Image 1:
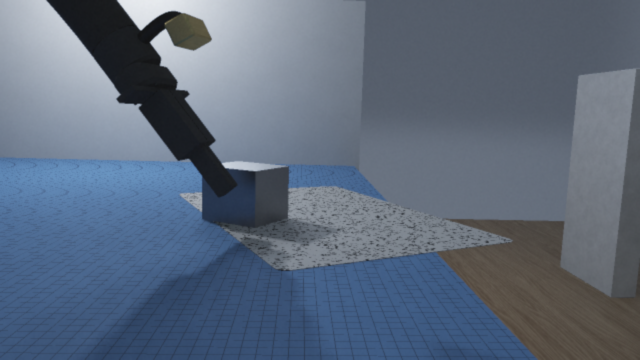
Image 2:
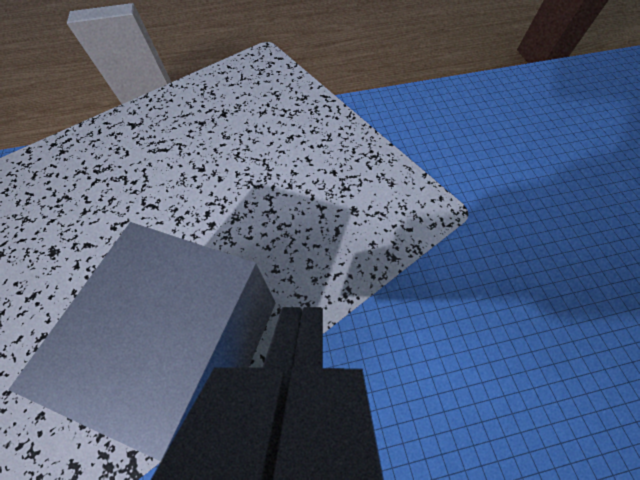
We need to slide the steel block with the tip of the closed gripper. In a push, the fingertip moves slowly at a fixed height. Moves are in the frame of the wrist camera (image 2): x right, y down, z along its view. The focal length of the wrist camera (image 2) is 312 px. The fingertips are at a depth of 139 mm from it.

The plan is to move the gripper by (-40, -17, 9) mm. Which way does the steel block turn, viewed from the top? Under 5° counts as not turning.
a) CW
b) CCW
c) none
b

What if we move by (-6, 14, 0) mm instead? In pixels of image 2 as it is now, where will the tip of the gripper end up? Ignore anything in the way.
(288, 358)

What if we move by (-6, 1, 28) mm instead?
(294, 312)
